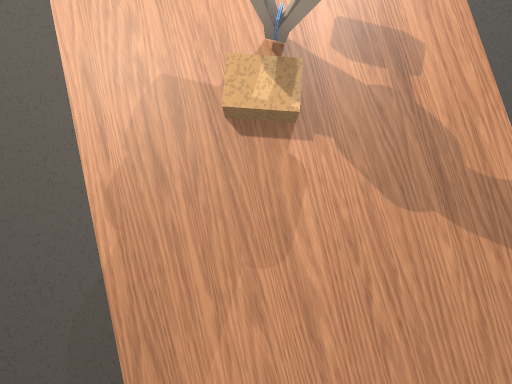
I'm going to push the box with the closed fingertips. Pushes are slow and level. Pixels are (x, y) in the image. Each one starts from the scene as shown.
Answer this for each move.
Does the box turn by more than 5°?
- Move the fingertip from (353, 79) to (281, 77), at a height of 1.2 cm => Yes
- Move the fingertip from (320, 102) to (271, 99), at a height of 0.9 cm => Yes
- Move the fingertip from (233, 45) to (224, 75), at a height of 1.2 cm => Yes
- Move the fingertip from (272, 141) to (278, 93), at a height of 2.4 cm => Yes
